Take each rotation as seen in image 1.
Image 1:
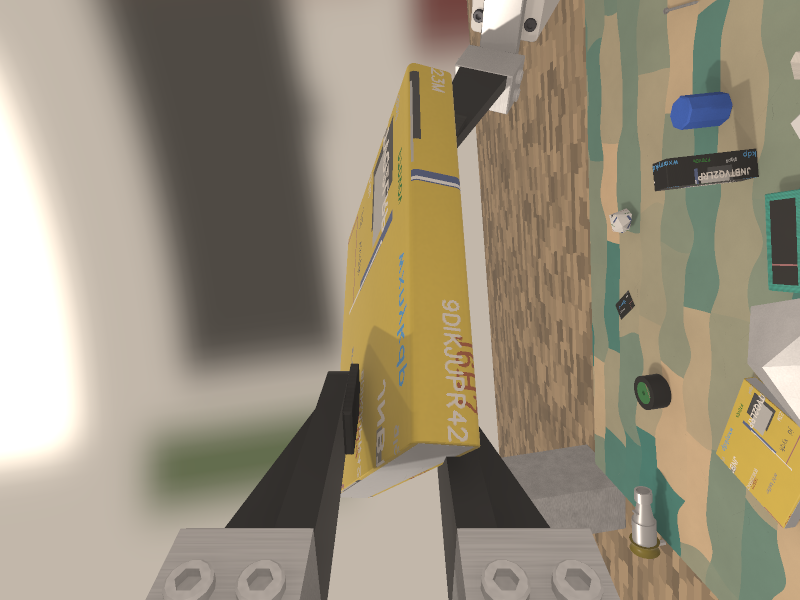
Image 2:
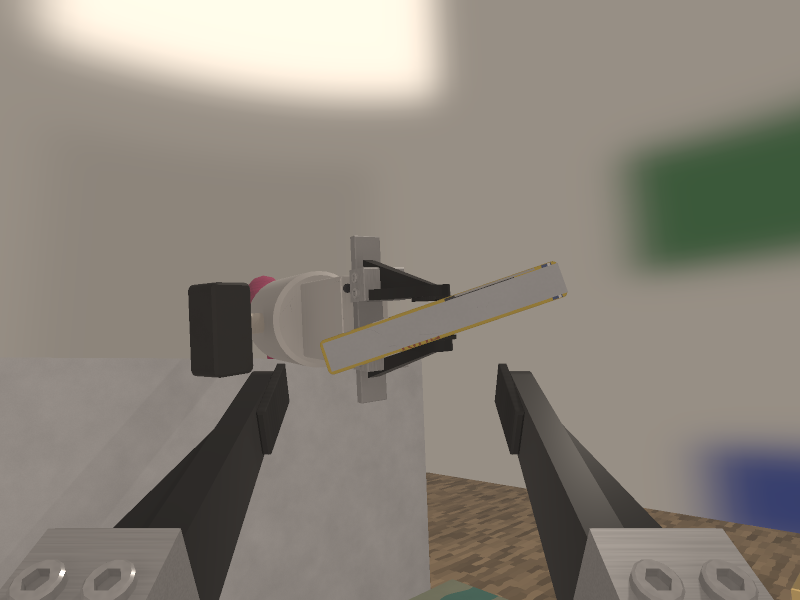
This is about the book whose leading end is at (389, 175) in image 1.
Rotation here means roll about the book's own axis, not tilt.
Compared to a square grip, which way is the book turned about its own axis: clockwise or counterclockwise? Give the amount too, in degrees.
16° clockwise
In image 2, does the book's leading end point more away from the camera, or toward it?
Toward
